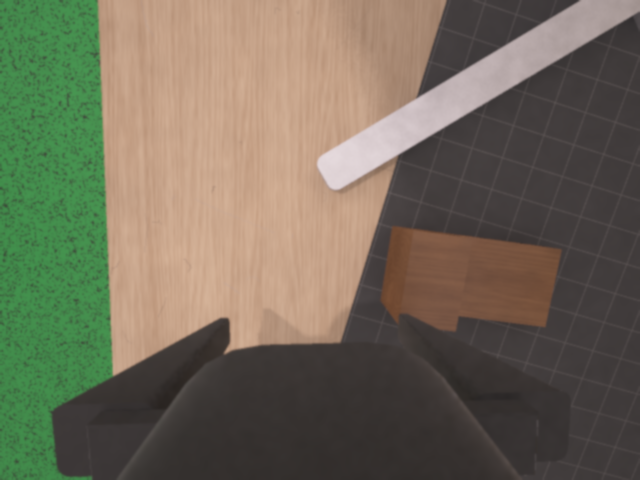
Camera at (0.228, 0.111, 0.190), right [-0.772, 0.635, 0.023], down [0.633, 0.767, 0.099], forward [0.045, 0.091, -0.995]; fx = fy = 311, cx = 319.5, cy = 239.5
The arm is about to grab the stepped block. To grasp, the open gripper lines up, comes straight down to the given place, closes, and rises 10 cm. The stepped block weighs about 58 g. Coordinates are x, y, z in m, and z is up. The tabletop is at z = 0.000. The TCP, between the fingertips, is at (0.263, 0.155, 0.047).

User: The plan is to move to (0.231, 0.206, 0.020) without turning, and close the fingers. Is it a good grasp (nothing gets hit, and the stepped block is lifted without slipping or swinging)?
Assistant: No.

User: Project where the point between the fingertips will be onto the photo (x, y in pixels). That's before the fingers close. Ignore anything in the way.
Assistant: (413, 339)

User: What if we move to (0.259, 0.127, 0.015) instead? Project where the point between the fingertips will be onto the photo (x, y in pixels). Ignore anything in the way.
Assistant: (288, 265)

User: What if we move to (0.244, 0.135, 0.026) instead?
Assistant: (318, 262)
